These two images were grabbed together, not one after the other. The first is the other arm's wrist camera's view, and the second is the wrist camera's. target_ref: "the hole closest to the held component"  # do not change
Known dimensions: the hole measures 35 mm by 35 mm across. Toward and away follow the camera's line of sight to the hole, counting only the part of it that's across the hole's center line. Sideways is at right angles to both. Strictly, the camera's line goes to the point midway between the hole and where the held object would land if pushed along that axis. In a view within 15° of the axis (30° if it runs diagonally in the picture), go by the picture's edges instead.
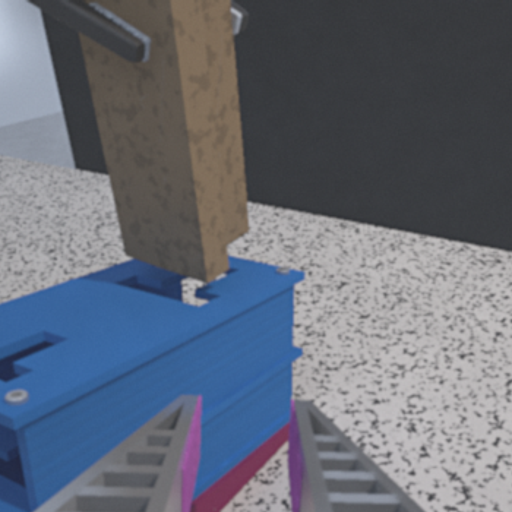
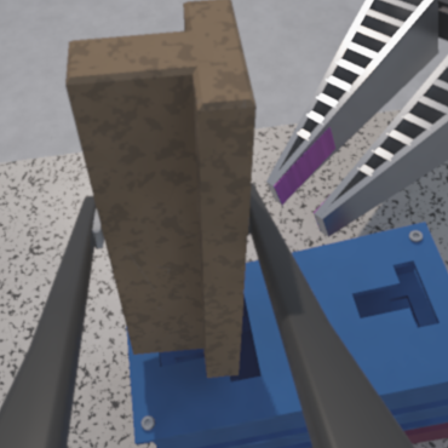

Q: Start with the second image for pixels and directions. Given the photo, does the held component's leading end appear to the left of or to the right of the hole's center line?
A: left

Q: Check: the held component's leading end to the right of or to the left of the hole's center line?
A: left

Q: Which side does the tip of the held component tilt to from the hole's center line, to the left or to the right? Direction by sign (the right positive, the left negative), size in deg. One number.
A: -12

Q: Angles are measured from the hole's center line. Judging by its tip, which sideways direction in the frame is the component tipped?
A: Left
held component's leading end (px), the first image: (201, 249)
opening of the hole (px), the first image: (190, 279)
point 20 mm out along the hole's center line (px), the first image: (187, 219)
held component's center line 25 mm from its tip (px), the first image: (191, 177)
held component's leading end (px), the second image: (182, 333)
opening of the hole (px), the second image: (204, 338)
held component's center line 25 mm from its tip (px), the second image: (178, 297)
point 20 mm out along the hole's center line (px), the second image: (192, 316)
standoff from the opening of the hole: 8.8 mm
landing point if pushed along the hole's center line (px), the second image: (188, 342)
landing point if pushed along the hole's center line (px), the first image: (202, 274)
